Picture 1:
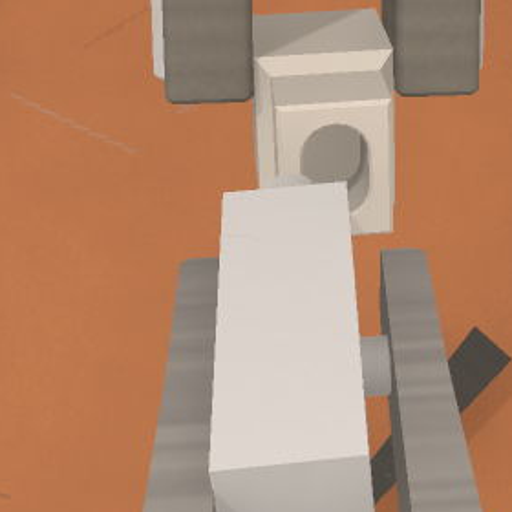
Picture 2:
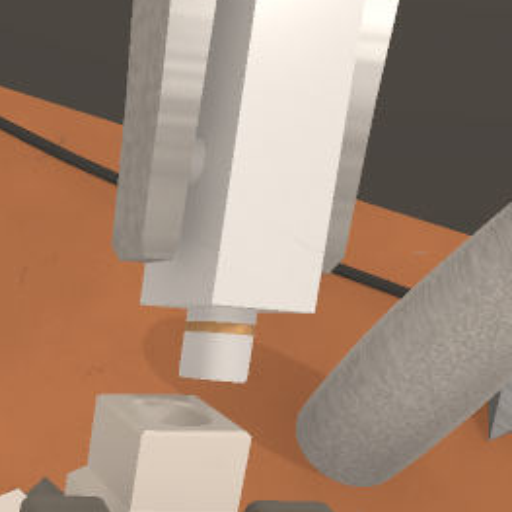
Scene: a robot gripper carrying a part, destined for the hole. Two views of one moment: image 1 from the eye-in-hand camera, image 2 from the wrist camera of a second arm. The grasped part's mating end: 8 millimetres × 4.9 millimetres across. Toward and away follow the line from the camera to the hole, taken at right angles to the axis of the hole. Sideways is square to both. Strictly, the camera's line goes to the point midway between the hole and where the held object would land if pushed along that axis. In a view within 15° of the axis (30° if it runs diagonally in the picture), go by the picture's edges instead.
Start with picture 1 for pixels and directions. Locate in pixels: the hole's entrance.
[336, 172]
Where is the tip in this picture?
[292, 207]
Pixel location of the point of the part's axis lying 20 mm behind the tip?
[296, 370]
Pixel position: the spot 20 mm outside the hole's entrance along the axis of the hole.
[363, 281]
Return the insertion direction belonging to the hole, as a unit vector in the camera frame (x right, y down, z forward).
[-0.17, -0.33, 0.93]
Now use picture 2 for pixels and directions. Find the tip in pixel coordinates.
[211, 379]
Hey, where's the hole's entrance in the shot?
[170, 411]
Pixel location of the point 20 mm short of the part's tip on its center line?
[242, 170]
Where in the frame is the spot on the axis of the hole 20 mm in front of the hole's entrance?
[204, 202]
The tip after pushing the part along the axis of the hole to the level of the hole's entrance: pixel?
[206, 407]
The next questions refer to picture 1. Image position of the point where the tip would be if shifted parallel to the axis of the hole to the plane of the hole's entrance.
[289, 193]
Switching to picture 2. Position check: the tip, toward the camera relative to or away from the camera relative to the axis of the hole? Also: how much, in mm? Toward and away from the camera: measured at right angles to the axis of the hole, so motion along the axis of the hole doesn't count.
3 mm away
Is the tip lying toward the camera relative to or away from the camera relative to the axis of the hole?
away
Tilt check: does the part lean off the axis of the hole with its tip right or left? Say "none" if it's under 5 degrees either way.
none
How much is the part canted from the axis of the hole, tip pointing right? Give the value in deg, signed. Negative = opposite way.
1
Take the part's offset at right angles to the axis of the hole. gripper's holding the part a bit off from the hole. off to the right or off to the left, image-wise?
to the right
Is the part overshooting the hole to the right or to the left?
right
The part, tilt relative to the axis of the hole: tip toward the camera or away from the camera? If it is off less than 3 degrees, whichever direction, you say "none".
toward
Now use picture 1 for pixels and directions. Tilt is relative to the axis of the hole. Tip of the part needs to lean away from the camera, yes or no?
Yes
